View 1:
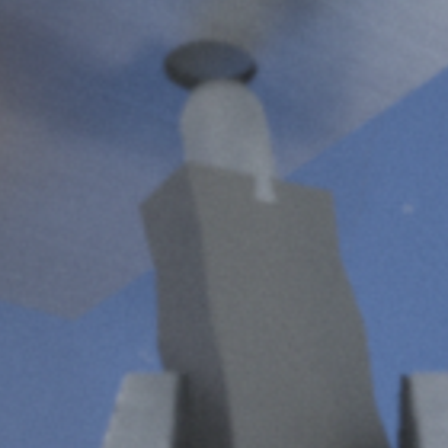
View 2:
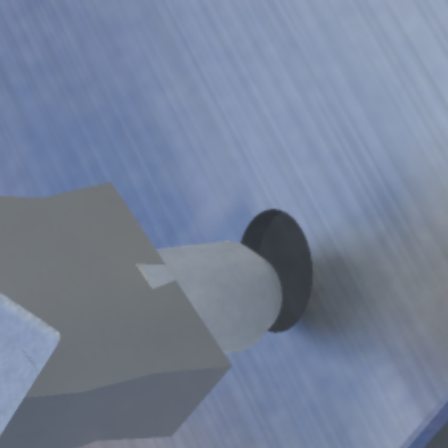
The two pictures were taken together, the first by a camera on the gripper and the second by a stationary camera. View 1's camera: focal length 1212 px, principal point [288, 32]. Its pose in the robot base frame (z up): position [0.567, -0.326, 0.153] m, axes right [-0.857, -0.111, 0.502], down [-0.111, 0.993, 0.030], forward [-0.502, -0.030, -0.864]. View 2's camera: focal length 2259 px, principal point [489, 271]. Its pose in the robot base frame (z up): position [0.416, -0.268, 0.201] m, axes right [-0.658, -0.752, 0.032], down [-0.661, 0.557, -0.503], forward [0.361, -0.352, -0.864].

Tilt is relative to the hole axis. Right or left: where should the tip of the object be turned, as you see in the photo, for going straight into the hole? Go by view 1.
right
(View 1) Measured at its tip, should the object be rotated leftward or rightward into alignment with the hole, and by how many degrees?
Rightward, 11°
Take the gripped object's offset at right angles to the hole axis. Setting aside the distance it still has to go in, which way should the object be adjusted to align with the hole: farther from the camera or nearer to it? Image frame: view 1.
Nearer
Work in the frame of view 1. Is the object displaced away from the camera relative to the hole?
Yes
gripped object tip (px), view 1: [218, 96]
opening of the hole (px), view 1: [210, 68]
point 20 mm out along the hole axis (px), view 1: [202, 218]
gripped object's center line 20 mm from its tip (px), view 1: [246, 247]
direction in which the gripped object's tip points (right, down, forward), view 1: [-0.19, -0.79, 0.59]
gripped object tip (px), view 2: [252, 293]
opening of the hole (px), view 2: [274, 270]
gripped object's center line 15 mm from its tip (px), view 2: [131, 310]
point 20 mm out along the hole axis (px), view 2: [84, 278]
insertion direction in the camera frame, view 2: [0.73, -0.03, 0.68]
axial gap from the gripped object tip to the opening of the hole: 3 mm
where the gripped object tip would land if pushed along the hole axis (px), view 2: [278, 292]
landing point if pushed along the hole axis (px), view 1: [218, 76]
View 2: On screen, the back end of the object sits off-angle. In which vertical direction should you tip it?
Up
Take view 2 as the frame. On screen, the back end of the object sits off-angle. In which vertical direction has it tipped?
Down
